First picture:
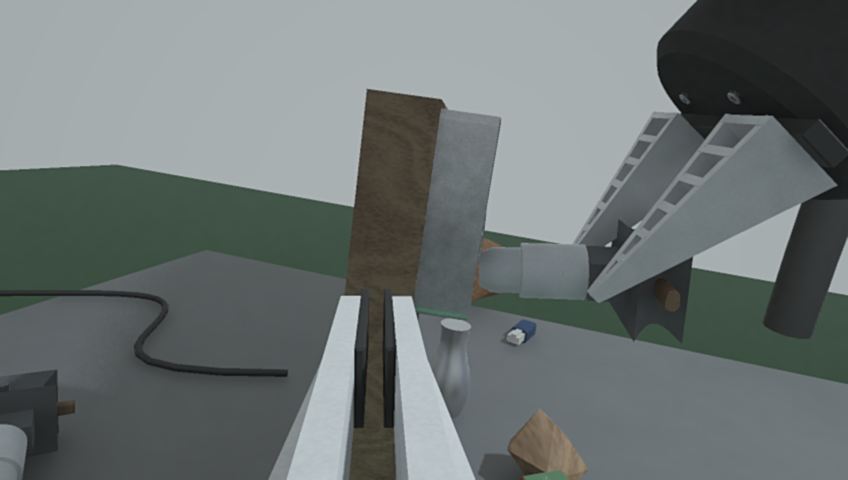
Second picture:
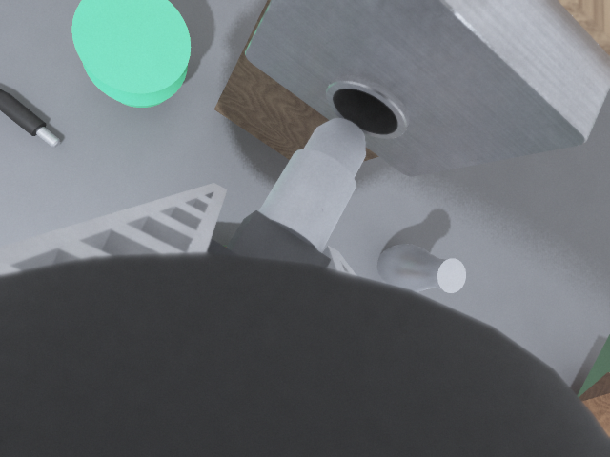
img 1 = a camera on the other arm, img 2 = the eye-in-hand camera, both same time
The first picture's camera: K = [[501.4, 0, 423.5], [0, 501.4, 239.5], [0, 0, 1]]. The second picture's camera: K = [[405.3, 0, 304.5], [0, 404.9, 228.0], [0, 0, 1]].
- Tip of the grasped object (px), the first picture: [479, 269]
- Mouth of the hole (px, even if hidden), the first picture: [481, 235]
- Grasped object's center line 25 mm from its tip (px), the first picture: [543, 270]
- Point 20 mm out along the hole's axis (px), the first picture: [532, 242]
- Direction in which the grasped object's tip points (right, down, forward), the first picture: [-0.99, -0.02, 0.13]
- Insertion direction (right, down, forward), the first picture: [-0.99, -0.15, 0.04]
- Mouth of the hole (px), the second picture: [364, 112]
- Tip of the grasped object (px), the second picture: [346, 132]
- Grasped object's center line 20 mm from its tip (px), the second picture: [318, 182]
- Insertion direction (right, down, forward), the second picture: [0.47, -0.87, 0.16]
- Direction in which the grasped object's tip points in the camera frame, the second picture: [0.46, -0.83, 0.31]
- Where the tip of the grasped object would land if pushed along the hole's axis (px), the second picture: [348, 128]
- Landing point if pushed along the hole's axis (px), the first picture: [475, 268]
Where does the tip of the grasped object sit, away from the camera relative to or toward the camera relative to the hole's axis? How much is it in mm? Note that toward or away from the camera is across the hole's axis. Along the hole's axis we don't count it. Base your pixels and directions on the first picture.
5.4 mm away
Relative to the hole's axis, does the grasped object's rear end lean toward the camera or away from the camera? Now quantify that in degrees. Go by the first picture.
5° toward
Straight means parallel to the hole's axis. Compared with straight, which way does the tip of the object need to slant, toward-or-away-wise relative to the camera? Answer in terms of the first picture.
Toward the camera
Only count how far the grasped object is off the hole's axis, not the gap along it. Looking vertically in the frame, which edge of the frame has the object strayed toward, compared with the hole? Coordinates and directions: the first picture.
The bottom edge
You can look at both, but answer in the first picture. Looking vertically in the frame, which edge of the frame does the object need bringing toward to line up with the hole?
The top edge
